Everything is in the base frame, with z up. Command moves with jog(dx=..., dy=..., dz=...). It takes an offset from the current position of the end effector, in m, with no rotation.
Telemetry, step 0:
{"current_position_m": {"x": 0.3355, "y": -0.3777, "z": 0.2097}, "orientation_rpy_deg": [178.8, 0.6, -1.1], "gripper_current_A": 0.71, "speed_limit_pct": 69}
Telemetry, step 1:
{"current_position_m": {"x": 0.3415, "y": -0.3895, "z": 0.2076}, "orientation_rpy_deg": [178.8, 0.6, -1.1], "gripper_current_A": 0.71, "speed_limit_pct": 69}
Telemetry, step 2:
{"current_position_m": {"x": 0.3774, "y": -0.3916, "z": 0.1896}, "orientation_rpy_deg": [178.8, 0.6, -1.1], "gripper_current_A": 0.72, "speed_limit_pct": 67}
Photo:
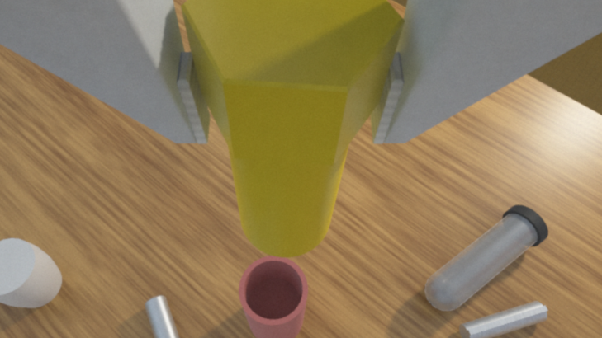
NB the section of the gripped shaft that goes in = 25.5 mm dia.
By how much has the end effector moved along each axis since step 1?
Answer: {"x": 0.0359, "y": -0.0021, "z": -0.0180}
